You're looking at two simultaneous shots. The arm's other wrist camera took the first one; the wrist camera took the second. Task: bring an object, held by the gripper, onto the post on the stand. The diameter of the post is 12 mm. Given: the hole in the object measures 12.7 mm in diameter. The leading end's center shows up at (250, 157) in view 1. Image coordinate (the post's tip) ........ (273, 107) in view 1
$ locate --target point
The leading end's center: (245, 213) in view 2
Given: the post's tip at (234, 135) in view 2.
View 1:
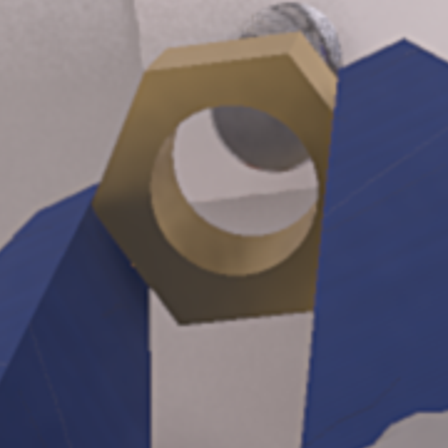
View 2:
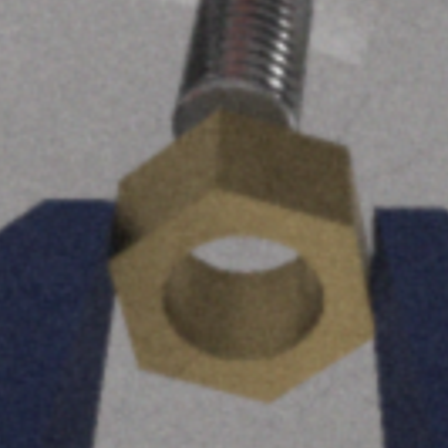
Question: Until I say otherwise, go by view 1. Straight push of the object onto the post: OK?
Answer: No. Swing the object's back end 4 deg right and 4 deg up in the image, pivoting on its leading end. Move the object 1.4 mm right and 2.3 mm up in the image. Then guide it straight on.

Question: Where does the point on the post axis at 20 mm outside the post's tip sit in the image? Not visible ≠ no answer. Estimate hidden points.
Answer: (262, 145)

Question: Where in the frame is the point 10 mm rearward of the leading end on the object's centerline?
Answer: (234, 189)

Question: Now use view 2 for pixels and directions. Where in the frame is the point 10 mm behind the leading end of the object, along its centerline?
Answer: (243, 298)

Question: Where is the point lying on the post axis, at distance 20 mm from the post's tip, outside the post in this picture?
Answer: (206, 295)

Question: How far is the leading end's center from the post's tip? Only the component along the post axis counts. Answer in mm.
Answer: 11.8 mm

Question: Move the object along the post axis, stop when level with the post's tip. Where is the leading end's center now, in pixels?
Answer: (259, 124)

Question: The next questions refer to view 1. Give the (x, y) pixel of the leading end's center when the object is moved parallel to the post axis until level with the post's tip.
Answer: (258, 133)

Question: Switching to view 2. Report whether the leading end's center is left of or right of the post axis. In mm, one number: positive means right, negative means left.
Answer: 2.1

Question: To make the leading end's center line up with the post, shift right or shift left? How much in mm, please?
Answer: left, 2.1 mm
